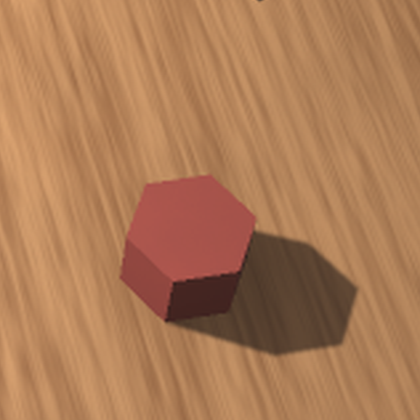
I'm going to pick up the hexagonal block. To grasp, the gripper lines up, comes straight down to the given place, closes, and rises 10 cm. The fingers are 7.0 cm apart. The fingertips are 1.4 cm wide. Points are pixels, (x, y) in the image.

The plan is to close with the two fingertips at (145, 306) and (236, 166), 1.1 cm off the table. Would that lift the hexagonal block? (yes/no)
yes
